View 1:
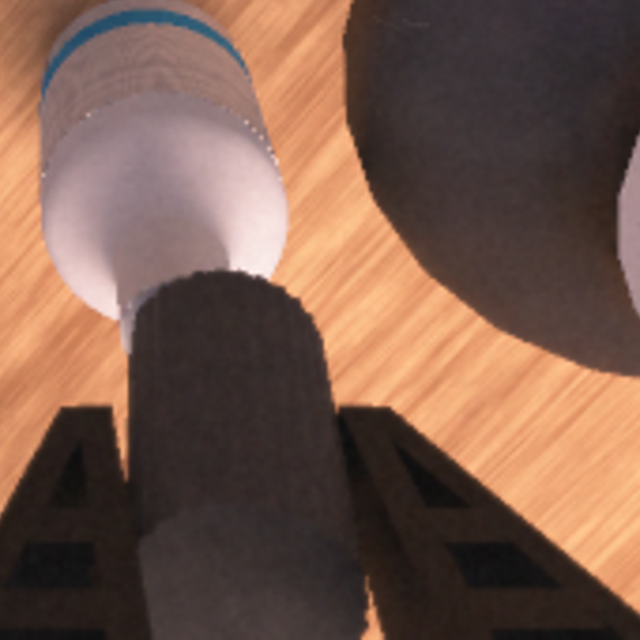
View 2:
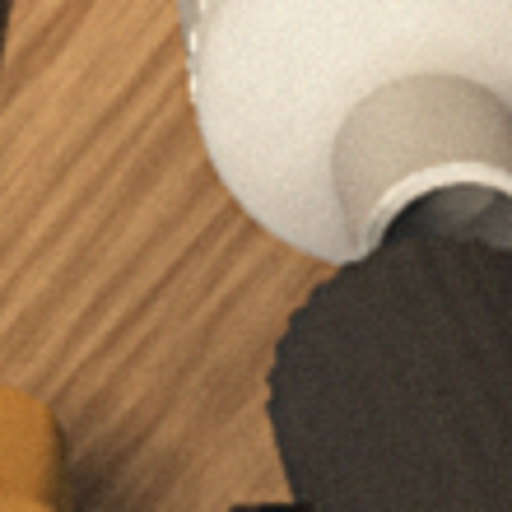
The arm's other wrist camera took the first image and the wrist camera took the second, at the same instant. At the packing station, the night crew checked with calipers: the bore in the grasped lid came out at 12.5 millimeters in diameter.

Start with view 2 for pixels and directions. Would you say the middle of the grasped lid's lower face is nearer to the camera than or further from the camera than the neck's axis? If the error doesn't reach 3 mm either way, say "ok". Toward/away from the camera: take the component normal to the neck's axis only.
ok
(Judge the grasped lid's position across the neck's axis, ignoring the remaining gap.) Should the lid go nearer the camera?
Yes
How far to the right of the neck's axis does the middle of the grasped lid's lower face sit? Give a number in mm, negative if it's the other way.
-4
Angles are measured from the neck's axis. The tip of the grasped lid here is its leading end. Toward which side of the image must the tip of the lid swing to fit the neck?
Right
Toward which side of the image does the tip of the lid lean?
Left
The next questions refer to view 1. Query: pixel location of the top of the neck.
x=181, y=332
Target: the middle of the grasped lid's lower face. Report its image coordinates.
x=226, y=353
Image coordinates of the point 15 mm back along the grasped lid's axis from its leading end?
x=236, y=491
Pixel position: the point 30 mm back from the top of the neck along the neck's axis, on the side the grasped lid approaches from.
x=226, y=627
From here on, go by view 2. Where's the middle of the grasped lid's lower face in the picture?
x=423, y=377
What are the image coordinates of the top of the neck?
x=459, y=256
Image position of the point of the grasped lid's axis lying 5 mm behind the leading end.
x=451, y=444
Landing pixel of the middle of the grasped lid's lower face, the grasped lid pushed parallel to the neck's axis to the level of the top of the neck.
x=401, y=302
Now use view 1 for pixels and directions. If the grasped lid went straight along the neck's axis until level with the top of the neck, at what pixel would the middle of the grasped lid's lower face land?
x=217, y=307
